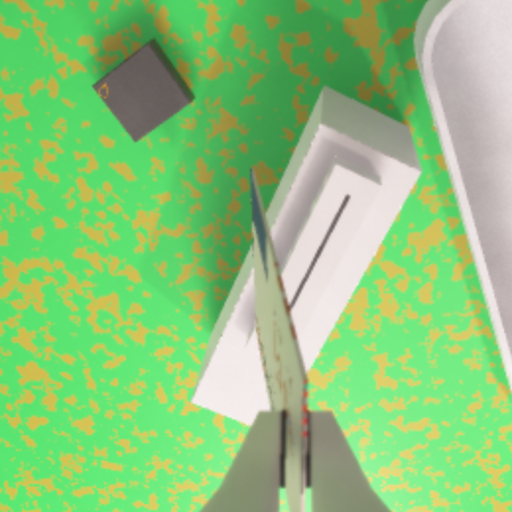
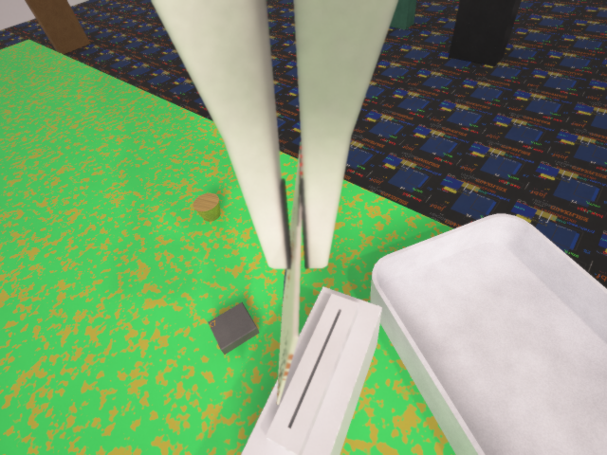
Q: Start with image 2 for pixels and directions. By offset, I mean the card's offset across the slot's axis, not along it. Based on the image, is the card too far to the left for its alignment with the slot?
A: Yes
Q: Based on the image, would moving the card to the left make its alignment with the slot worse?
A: Yes
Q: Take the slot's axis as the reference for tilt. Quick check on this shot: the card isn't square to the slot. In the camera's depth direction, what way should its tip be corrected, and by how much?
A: Toward the camera, 9°
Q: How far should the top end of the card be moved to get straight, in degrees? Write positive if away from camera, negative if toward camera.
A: +9°
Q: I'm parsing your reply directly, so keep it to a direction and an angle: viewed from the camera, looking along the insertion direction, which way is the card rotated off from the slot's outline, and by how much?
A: counterclockwise 24°
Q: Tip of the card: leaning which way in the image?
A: Left
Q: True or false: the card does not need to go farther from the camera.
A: True
